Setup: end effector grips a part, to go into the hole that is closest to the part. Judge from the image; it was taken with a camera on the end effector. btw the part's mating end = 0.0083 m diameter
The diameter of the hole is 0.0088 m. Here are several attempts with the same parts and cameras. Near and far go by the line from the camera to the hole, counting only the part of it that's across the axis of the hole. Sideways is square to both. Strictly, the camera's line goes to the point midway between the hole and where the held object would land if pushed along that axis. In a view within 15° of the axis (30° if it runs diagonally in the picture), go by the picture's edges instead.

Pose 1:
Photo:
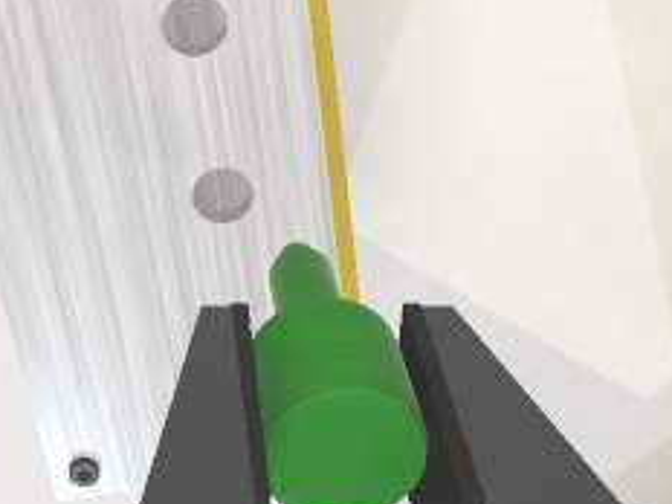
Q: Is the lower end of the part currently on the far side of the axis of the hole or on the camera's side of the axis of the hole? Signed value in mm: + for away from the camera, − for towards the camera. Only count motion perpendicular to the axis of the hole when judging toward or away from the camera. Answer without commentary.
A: +2.3

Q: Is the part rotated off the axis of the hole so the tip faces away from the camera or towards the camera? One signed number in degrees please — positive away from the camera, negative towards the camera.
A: -1

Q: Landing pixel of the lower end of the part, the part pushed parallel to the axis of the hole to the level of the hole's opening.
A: (284, 200)

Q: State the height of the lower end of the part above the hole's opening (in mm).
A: 16.4

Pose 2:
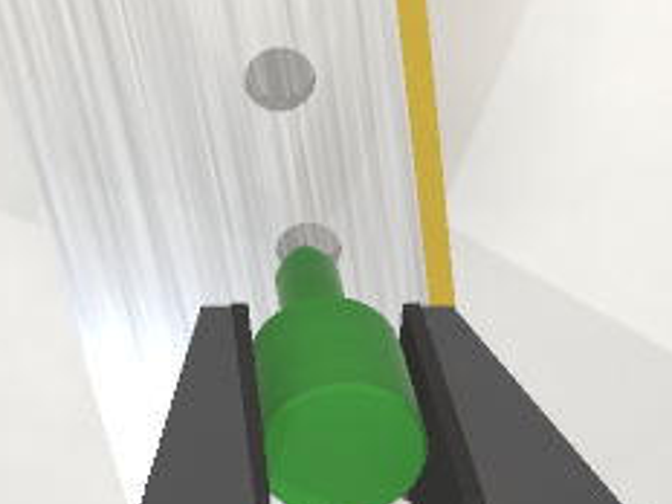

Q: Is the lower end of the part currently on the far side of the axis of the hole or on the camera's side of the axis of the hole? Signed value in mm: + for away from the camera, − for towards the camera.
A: -1.1

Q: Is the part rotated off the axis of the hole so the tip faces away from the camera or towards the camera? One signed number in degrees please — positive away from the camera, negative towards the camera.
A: +5

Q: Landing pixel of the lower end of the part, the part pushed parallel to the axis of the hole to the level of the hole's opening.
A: (303, 243)

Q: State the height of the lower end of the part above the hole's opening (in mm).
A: 3.9

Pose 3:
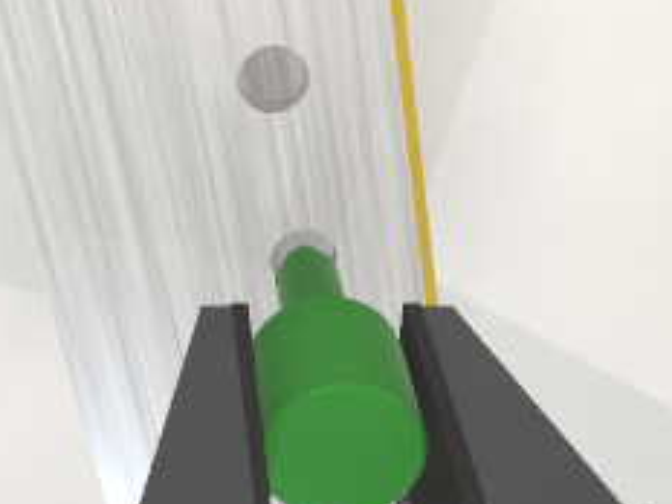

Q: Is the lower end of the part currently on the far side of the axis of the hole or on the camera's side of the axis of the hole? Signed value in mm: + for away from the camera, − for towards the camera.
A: 0.0

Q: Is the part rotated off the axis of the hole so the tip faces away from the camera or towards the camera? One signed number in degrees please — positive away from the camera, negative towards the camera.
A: 0

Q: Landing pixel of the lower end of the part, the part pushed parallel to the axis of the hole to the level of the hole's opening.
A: (303, 259)

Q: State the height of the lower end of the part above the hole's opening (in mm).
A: 0.2

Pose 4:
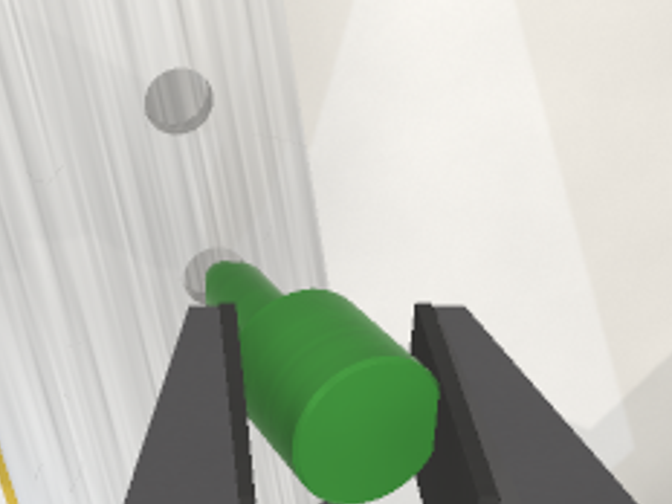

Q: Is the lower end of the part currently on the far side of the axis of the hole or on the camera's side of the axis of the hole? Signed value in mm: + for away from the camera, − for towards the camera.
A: -1.6

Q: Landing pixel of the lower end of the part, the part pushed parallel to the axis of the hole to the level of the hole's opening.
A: (215, 265)

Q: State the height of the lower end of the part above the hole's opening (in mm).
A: 3.4
